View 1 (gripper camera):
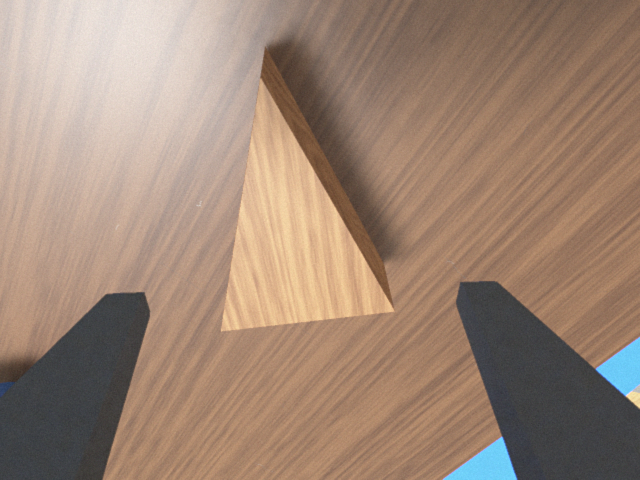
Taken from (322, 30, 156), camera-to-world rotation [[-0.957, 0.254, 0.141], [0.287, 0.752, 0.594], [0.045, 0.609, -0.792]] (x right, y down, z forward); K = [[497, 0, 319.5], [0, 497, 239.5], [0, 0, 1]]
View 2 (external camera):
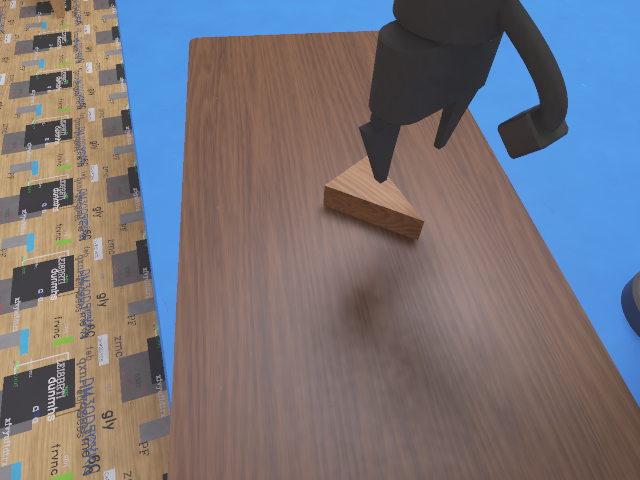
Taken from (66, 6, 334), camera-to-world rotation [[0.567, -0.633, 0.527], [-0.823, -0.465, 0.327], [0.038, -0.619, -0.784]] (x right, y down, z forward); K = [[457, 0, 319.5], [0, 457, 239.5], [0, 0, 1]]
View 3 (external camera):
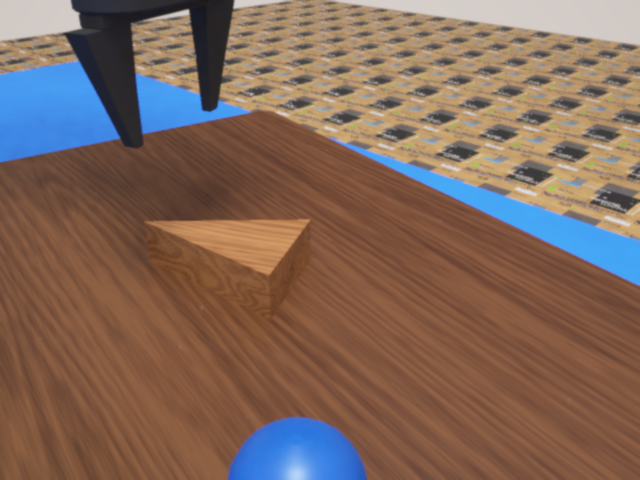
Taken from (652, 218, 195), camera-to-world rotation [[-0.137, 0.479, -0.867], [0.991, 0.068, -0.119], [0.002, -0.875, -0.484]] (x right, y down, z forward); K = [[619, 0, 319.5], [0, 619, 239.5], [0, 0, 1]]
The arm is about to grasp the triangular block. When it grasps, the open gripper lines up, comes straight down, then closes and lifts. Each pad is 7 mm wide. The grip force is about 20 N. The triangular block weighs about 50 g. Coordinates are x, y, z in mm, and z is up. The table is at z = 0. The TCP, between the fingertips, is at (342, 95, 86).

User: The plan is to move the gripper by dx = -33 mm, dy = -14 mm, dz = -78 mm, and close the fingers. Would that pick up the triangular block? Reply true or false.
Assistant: false

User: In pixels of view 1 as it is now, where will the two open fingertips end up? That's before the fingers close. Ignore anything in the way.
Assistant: (288, 52) and (494, 49)

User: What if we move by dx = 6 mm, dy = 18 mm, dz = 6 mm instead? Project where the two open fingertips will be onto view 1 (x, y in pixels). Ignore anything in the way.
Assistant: (158, 385) and (448, 373)

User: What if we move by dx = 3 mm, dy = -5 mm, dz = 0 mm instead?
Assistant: (123, 288) and (442, 278)

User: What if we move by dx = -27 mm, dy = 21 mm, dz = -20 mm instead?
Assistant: (309, 274) and (555, 266)

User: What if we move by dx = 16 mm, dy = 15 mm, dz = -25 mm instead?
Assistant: (141, 287) and (378, 279)

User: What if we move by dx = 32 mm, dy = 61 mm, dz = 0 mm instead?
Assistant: (152, 478) and (372, 468)
